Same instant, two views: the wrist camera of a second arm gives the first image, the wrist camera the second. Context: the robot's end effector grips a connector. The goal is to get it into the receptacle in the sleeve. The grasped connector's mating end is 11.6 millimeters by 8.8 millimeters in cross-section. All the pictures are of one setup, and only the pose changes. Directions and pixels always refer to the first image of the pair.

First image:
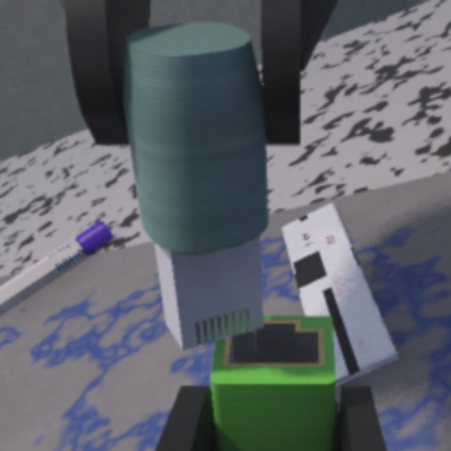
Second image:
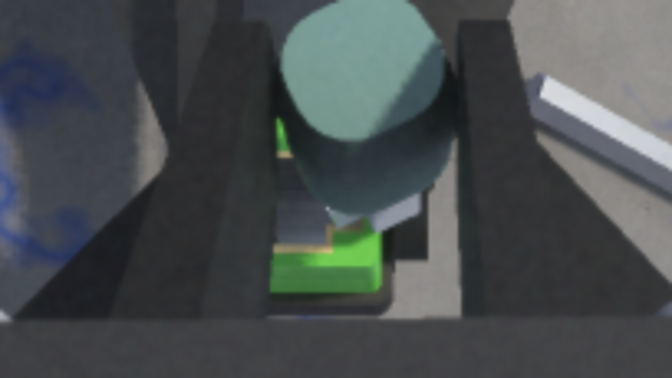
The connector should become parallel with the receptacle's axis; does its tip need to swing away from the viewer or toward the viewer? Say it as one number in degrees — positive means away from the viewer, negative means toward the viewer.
0
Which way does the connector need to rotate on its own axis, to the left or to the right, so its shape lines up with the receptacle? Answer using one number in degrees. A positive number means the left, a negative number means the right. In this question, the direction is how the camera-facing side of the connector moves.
27
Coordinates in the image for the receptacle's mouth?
(274, 347)
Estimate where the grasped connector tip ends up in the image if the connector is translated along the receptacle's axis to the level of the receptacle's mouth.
(217, 349)
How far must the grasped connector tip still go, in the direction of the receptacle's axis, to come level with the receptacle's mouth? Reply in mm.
4 mm

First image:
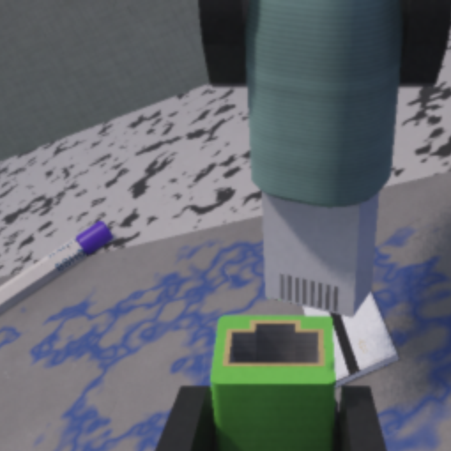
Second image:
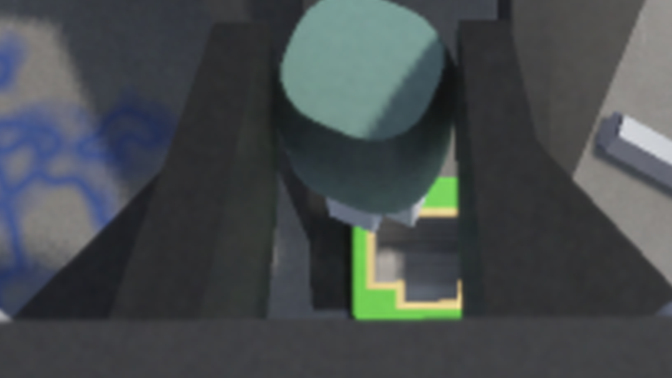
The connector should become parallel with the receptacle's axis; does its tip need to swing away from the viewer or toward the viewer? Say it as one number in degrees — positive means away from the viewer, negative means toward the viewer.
0
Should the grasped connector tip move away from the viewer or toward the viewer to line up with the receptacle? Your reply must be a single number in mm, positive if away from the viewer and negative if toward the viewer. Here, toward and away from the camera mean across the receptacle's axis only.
5
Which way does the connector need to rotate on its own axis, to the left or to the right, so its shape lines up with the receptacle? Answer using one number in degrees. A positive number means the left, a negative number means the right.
-24
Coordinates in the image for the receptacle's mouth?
(274, 347)
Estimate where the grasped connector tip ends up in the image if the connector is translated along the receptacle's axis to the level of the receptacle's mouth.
(317, 369)
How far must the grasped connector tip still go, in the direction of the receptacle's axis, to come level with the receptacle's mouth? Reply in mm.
12 mm

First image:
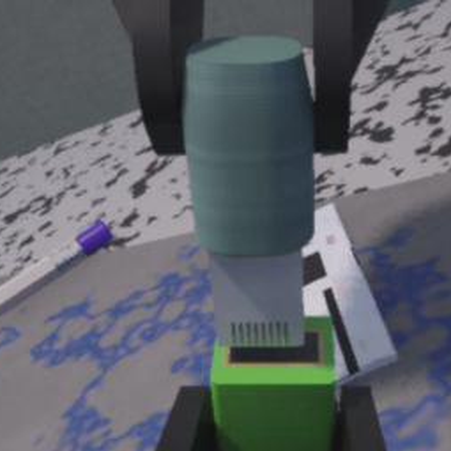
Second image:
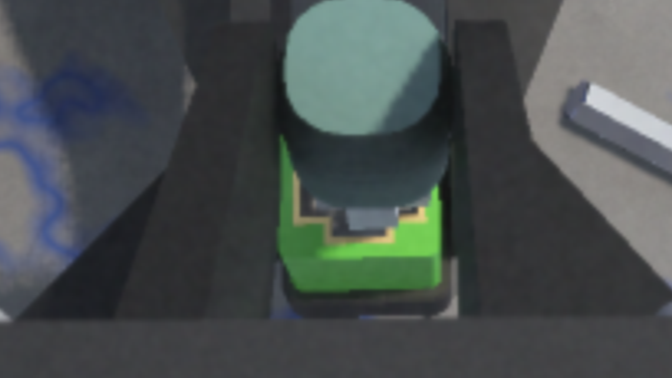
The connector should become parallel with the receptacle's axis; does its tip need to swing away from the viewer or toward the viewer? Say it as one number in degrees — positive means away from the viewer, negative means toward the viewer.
2
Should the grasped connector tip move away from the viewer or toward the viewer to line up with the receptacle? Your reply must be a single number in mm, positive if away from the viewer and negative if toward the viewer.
0
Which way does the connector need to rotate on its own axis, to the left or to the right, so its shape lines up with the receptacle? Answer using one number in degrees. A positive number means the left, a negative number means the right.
-1
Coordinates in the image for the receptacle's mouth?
(274, 347)
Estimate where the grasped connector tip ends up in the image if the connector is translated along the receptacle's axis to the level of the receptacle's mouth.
(262, 346)
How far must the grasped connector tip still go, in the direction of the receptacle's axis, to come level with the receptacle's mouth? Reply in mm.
2 mm

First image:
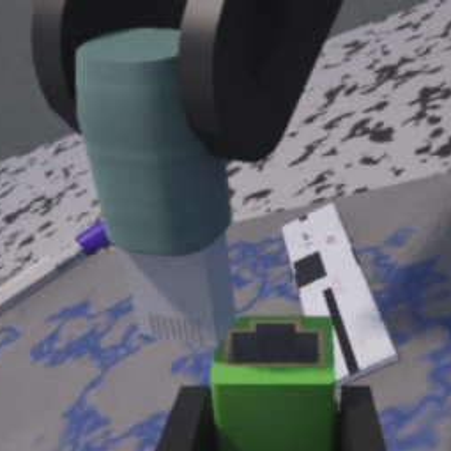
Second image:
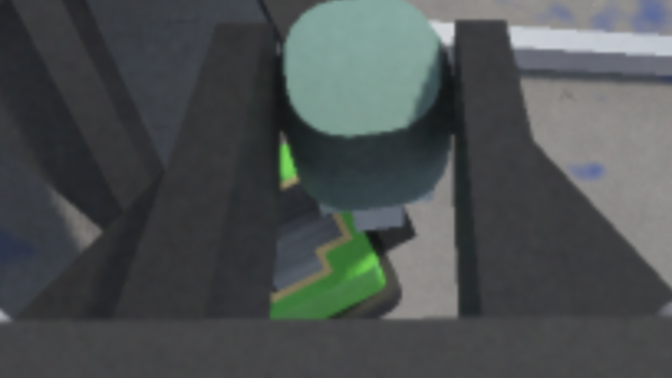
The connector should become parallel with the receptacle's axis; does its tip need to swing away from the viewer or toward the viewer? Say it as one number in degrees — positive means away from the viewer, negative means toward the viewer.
0
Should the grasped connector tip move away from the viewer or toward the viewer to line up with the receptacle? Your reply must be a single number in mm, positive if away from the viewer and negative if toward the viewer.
-2
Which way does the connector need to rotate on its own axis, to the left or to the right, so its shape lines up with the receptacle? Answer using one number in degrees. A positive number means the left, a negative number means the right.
-19
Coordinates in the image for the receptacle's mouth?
(274, 347)
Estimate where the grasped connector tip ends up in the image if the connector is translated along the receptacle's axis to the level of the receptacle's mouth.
(191, 346)
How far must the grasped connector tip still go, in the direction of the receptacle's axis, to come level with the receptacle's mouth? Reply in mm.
3 mm
